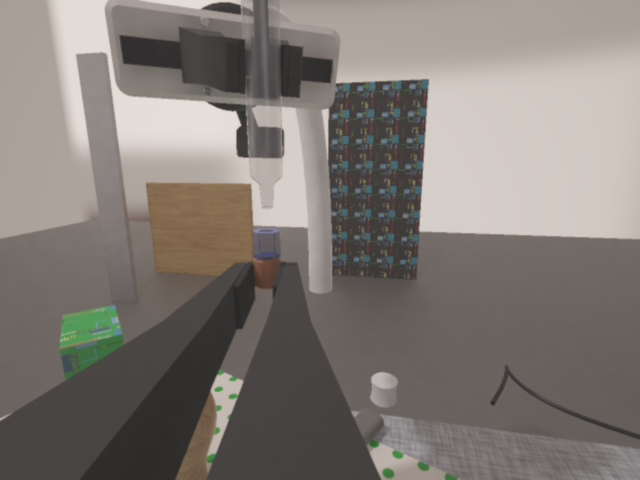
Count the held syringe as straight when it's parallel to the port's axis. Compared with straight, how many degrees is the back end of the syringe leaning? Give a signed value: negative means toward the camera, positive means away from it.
-8.2°

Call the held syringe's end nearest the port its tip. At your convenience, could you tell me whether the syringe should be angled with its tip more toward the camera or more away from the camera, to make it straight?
Toward

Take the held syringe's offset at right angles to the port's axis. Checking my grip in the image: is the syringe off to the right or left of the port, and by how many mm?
Right, 0.7 mm
